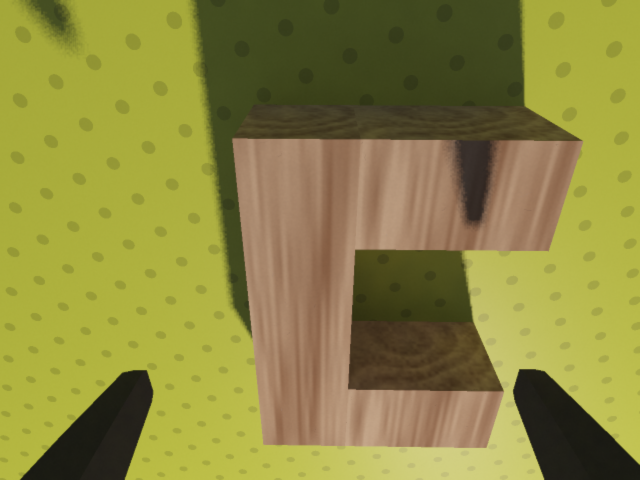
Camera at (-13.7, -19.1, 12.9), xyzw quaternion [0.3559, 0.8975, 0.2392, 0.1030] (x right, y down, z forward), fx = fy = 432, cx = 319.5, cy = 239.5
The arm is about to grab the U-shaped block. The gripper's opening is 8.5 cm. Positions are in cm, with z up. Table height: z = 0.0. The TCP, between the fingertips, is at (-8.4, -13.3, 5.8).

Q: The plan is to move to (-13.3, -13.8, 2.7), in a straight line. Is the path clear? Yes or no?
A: No

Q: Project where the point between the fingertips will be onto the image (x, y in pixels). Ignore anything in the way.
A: (459, 178)

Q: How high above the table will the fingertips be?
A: 2.7 cm

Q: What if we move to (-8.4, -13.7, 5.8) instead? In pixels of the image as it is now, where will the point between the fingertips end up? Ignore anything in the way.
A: (320, 372)

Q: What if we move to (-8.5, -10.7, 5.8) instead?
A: (404, 431)

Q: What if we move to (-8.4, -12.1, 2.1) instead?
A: (356, 308)
